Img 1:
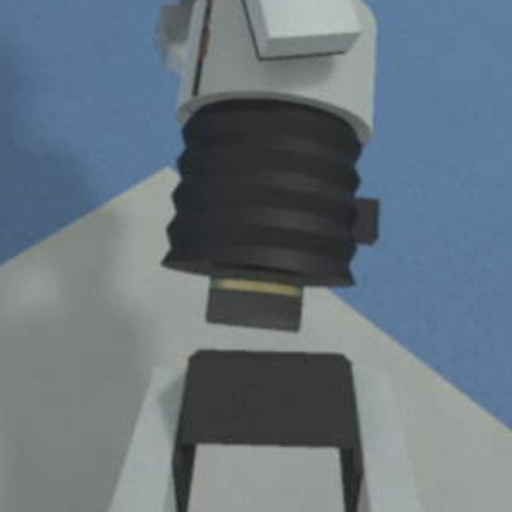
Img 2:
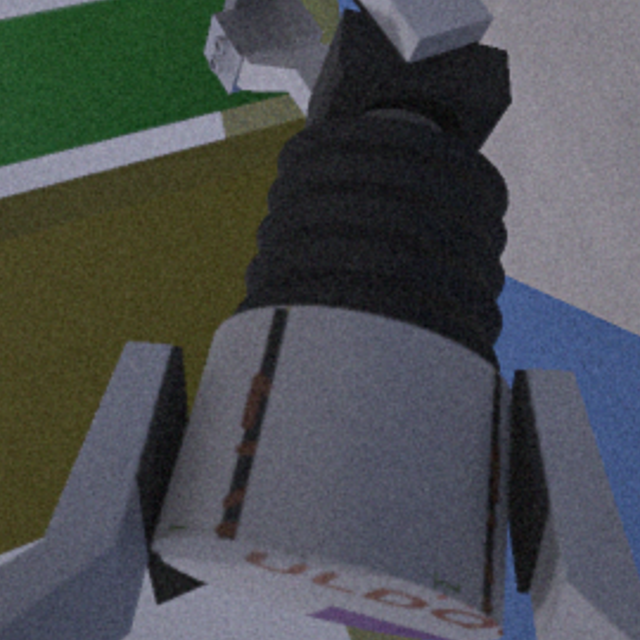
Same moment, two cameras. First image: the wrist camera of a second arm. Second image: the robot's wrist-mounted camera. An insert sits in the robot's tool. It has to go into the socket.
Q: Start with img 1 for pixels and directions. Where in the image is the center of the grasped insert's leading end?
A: [252, 328]
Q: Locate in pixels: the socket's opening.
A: [268, 355]
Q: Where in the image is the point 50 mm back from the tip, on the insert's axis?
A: [273, 121]
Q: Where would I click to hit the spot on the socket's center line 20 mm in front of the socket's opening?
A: [270, 266]
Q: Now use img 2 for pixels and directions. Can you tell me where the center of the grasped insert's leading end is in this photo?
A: [398, 140]
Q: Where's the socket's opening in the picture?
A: [408, 134]
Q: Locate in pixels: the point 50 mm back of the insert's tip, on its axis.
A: [356, 391]
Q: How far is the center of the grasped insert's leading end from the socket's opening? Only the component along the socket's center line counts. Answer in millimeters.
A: 5.5 mm
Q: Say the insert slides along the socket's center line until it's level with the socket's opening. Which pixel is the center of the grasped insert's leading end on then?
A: [399, 119]
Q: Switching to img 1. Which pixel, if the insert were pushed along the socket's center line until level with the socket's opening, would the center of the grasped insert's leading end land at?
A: [251, 354]
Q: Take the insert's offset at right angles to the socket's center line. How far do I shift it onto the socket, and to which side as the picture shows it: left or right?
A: 3.9 mm to the right
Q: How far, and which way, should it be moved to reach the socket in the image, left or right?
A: 3.9 mm right
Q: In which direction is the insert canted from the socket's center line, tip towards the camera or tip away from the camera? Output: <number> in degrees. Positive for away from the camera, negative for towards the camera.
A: +5
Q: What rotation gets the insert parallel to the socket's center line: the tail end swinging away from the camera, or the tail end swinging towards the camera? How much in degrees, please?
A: away, 5°
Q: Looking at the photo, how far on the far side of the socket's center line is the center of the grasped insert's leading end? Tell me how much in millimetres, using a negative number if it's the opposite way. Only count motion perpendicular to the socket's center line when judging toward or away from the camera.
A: -3.3
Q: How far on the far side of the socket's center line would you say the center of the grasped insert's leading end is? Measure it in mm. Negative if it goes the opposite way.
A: -3.3
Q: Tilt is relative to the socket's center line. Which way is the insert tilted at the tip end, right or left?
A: Left
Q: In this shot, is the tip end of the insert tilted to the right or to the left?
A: It's tilted to the left.
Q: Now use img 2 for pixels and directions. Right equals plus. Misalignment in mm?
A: -2.1 mm
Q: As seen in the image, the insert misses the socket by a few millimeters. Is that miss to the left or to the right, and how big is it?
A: To the left, 2.1 mm
